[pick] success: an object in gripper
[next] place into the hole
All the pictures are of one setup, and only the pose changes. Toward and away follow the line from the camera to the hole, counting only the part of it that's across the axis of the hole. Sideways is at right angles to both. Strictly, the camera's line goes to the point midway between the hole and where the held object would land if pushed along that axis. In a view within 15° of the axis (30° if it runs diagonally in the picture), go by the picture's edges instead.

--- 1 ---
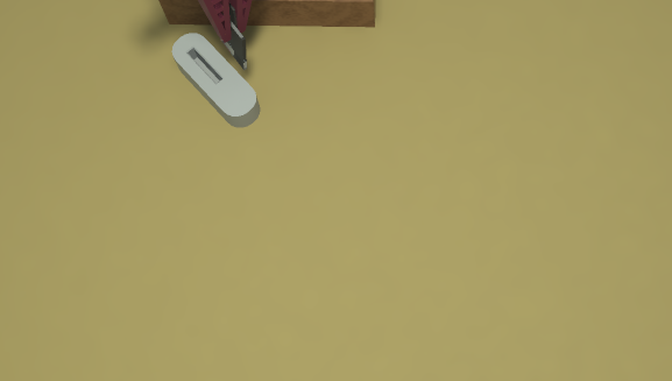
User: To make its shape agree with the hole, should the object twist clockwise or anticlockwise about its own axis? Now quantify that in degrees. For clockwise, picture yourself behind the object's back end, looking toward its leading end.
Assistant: Anticlockwise, 5°

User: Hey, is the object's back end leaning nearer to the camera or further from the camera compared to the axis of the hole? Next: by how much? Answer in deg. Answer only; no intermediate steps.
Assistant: Further, 2°

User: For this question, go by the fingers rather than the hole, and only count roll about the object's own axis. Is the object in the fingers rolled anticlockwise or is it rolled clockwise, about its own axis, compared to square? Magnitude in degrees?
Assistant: Clockwise, 2°

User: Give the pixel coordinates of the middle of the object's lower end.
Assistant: [233, 54]

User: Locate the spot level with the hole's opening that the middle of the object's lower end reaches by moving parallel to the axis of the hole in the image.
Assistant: [234, 56]

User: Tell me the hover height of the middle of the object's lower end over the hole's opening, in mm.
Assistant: 2.7 mm

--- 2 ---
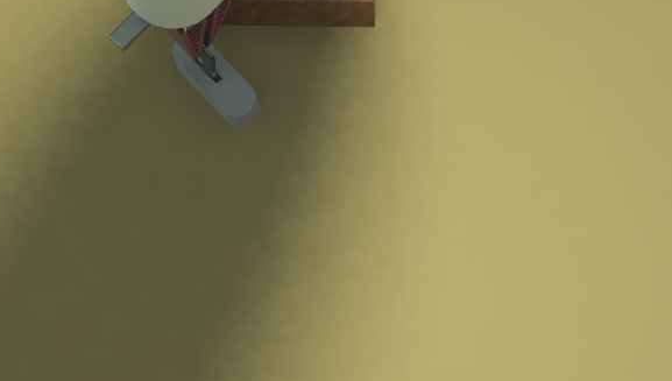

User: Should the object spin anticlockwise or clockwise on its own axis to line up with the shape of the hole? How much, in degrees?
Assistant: Anticlockwise, 4°

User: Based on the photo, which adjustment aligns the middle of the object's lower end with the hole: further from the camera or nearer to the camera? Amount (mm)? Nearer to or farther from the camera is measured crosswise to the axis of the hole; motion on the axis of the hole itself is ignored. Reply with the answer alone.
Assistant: Nearer, 2.0 mm

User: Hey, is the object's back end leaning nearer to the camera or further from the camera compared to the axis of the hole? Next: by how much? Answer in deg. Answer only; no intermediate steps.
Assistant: Nearer, 11°

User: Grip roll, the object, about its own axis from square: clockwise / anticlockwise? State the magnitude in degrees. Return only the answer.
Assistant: Clockwise, 13°

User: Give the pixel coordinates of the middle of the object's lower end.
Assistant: [201, 60]

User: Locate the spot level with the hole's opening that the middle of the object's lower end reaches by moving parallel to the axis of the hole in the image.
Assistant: [202, 62]

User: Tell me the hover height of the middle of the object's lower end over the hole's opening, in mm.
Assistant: 2.6 mm

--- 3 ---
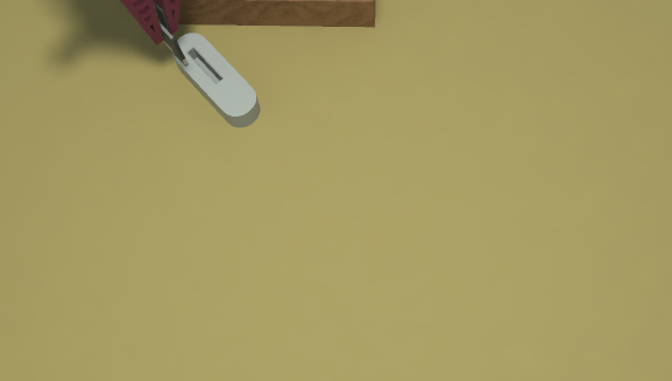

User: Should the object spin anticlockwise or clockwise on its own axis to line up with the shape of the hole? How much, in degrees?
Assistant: 0°

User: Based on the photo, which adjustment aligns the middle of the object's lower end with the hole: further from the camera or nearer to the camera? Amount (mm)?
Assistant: Nearer, 11.7 mm

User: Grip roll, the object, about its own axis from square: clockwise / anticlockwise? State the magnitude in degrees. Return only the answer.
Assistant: 0°

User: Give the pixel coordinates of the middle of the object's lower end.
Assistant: [174, 51]

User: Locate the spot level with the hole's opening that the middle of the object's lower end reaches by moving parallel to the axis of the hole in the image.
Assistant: [176, 56]

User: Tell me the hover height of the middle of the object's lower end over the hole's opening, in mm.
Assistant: 6.4 mm

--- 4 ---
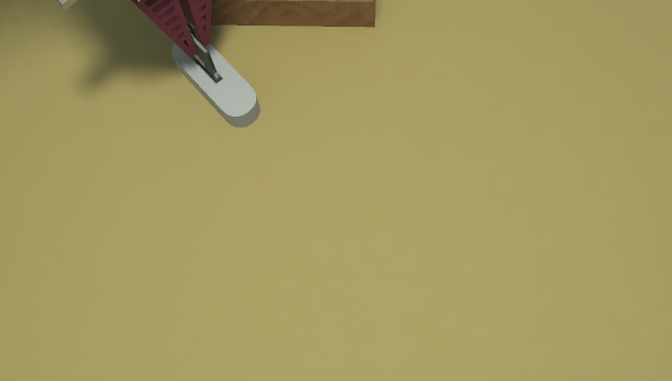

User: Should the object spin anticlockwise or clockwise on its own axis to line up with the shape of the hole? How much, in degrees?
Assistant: 0°

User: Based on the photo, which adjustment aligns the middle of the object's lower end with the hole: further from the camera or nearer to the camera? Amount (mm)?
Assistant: 0.0 mm

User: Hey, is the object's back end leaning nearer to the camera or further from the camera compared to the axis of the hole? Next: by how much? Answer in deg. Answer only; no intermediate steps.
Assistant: 0°

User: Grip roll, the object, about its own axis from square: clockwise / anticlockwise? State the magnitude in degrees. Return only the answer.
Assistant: 0°

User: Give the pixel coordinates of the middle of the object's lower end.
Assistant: [204, 64]

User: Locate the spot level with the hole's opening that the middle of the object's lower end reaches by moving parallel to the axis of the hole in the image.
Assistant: [204, 65]

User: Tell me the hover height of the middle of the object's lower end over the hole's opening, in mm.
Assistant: 0.2 mm

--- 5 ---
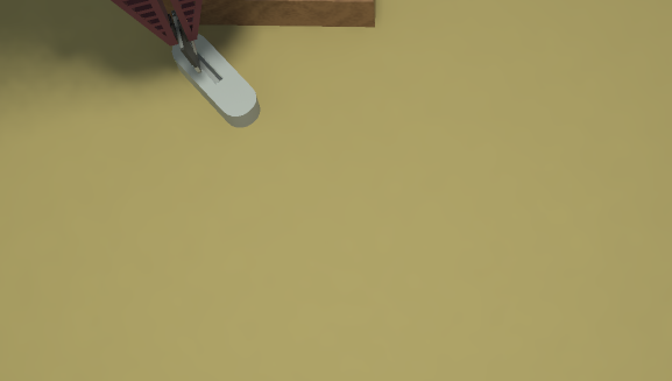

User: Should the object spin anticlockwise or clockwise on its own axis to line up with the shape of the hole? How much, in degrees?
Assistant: Anticlockwise, 26°

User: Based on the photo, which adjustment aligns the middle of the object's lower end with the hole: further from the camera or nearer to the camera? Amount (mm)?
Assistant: Further, 0.6 mm

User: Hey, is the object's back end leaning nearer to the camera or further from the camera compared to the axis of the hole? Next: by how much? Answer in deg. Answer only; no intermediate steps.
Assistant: Nearer, 1°

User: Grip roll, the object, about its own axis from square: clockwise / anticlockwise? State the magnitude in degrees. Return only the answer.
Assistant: 0°

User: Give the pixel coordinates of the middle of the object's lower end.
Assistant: [195, 53]

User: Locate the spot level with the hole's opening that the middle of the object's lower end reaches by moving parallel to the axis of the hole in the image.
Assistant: [201, 67]

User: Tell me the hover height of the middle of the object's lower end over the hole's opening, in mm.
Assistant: 17.0 mm
